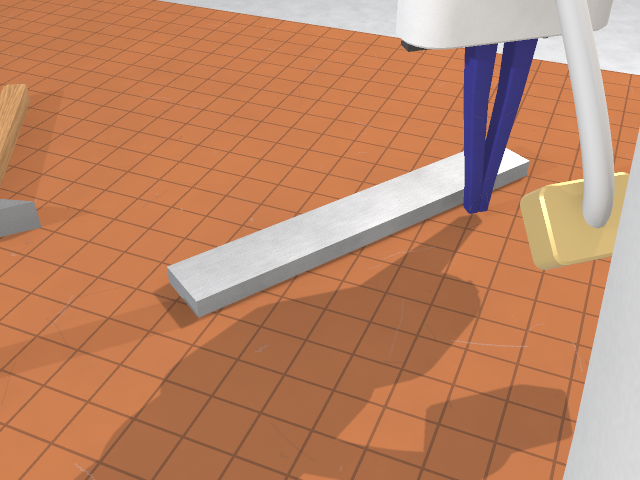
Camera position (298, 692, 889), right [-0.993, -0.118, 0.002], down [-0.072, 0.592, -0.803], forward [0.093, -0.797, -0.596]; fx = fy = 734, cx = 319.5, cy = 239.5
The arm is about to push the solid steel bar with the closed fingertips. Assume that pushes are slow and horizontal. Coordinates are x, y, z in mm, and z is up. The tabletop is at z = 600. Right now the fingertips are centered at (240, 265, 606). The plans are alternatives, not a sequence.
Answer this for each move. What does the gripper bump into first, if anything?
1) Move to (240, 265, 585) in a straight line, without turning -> The table
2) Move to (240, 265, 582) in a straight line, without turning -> The table
